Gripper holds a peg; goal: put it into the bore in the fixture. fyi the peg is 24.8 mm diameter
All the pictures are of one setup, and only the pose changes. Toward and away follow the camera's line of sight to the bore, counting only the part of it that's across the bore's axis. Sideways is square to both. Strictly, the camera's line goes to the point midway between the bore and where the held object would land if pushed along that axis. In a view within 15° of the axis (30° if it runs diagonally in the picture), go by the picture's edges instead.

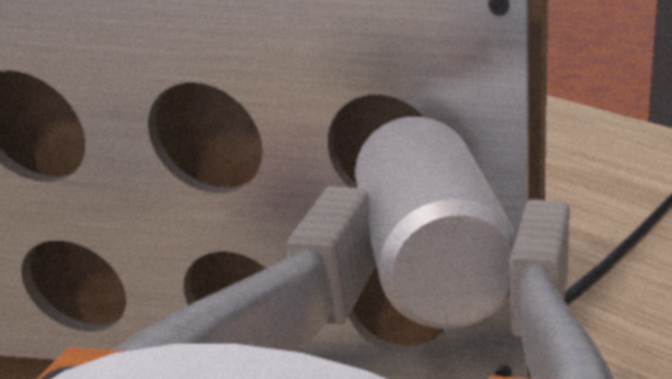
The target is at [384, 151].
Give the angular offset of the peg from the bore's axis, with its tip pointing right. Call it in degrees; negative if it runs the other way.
-21.5
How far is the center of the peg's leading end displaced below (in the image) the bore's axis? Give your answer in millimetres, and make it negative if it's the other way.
2.2
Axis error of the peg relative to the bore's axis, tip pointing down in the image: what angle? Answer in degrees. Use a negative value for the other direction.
-2.0

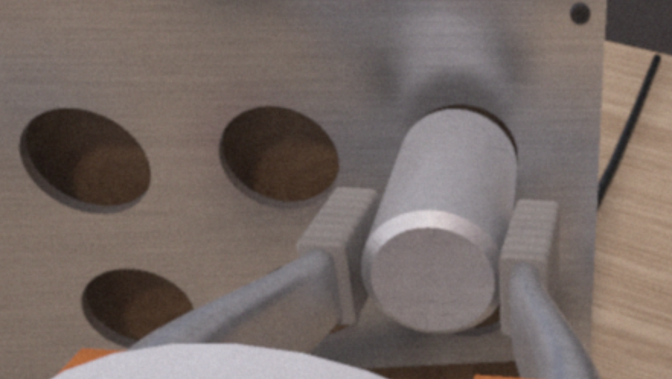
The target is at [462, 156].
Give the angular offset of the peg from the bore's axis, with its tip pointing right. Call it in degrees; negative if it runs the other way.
5.4
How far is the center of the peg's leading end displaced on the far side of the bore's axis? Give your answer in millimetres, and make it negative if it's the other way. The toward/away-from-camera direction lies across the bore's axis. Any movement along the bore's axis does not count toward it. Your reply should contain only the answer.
-3.7
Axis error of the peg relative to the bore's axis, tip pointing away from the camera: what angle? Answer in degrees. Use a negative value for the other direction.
2.6

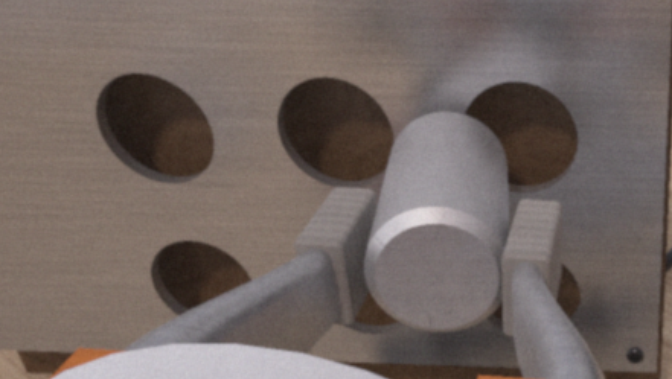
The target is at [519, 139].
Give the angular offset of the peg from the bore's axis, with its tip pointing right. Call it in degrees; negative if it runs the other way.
-8.2
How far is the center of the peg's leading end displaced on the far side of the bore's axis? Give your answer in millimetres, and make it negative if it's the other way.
11.4
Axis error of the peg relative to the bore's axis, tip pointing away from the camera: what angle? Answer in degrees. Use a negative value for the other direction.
4.7

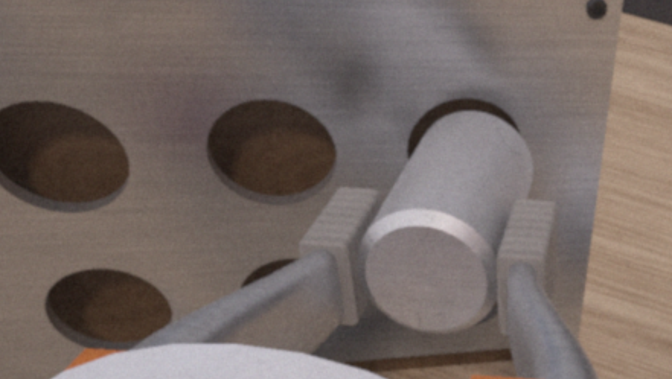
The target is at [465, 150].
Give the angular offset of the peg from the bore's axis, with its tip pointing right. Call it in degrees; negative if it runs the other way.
15.8
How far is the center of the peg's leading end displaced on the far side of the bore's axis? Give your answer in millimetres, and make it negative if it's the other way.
0.5
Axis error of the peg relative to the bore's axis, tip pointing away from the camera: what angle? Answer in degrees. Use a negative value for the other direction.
11.2
